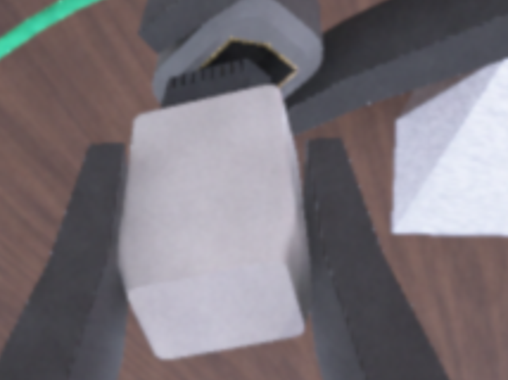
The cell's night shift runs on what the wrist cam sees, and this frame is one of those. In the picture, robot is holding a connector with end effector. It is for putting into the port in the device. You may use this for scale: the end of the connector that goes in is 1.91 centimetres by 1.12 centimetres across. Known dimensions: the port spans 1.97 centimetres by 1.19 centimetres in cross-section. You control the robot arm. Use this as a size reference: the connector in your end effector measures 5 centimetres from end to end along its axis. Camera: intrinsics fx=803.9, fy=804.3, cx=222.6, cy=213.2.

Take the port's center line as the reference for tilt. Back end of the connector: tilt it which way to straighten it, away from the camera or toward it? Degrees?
Away from the camera, 5°
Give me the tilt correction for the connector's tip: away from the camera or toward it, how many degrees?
Toward the camera, 5°
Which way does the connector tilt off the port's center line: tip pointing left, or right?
Left
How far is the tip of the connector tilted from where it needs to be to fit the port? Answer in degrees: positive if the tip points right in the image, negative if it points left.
-3°
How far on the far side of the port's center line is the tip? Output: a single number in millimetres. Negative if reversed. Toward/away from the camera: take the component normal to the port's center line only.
1.2
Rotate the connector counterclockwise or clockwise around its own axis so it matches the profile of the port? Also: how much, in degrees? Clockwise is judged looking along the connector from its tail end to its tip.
Counterclockwise, 34 degrees
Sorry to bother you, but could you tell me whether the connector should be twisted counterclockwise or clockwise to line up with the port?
Counterclockwise
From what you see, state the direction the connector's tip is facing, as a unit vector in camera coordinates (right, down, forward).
[-0.01, -0.64, 0.76]
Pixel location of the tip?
(216, 95)
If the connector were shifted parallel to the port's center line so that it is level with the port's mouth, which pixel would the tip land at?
(217, 89)
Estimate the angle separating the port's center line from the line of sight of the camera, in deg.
36 degrees
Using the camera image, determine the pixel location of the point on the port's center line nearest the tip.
(230, 91)
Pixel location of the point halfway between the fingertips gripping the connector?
(216, 191)
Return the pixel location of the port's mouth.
(231, 85)
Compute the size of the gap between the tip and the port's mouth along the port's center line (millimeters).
1.7 mm
